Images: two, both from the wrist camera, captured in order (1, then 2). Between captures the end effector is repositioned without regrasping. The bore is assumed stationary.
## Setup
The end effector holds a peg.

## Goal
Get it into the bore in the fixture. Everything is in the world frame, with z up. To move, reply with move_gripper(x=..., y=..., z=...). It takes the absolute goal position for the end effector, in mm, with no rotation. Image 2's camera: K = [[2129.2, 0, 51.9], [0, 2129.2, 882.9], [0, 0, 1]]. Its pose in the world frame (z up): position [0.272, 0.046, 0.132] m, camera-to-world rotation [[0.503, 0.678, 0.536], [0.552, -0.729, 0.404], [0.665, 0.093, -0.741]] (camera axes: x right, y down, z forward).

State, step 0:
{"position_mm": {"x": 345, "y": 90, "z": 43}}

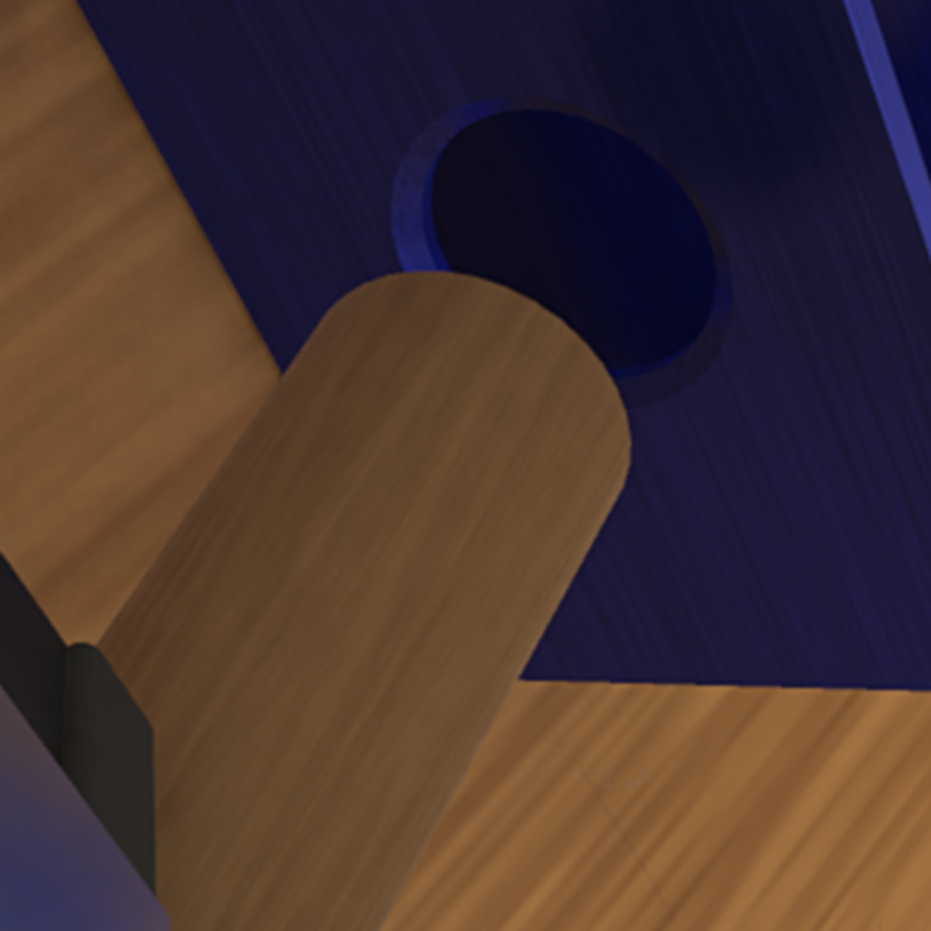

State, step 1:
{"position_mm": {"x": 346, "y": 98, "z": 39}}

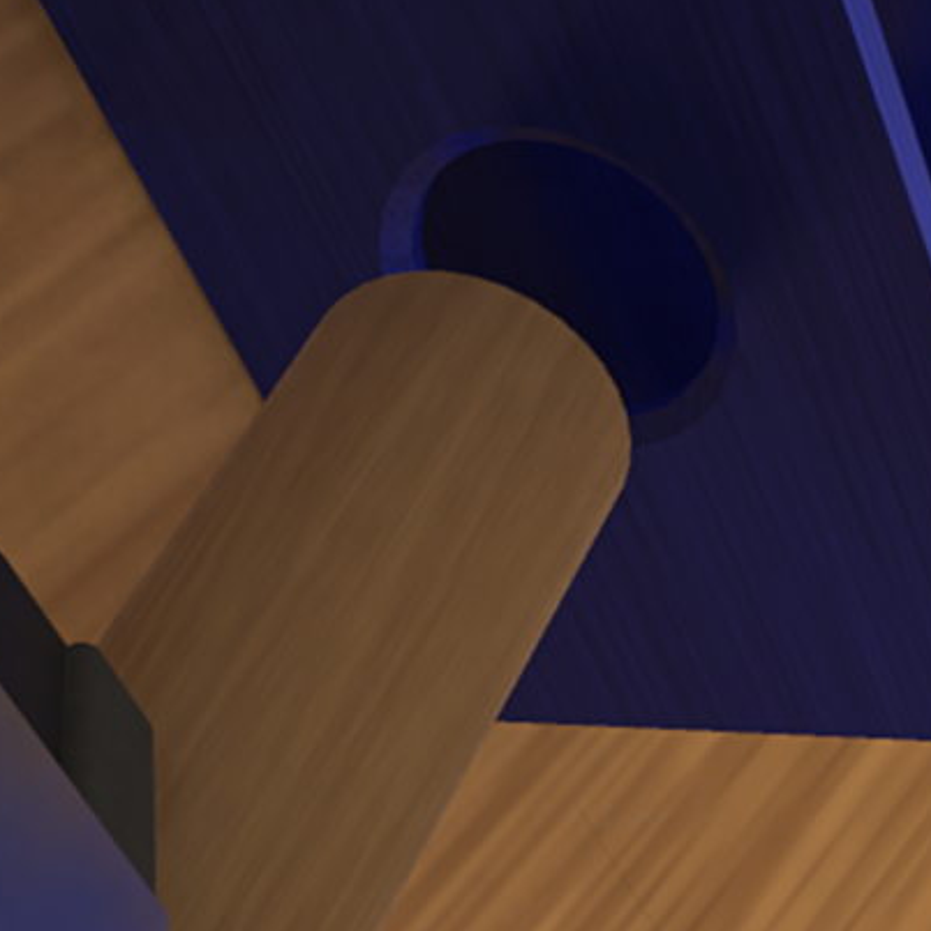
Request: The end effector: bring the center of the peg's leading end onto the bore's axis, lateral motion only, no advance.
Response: move_gripper(x=346, y=98, z=39)
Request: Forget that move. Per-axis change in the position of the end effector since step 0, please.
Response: {"x": 1, "y": 8, "z": -4}
